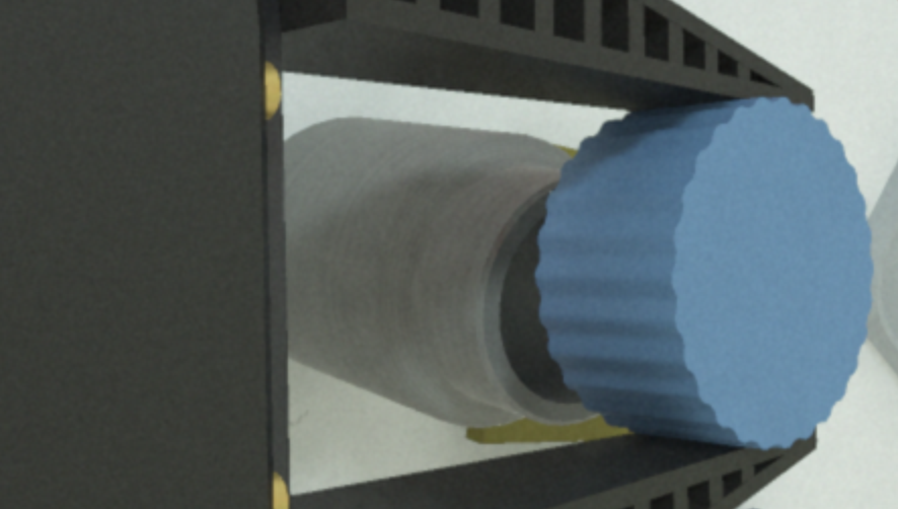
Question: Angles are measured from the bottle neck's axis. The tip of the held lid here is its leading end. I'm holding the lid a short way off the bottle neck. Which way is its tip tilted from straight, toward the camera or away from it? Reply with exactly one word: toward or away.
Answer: toward

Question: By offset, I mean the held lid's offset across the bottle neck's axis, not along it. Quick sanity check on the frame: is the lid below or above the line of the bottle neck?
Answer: Above

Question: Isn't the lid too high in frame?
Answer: Yes

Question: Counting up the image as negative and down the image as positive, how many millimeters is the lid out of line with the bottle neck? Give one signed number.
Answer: -7 mm

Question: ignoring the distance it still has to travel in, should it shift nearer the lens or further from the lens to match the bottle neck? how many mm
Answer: further from the lens, 4 mm

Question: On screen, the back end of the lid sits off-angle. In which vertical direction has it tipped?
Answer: Up

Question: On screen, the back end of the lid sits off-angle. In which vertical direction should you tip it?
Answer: Down

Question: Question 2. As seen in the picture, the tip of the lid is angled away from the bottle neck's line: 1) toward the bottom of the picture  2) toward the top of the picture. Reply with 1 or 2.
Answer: 1
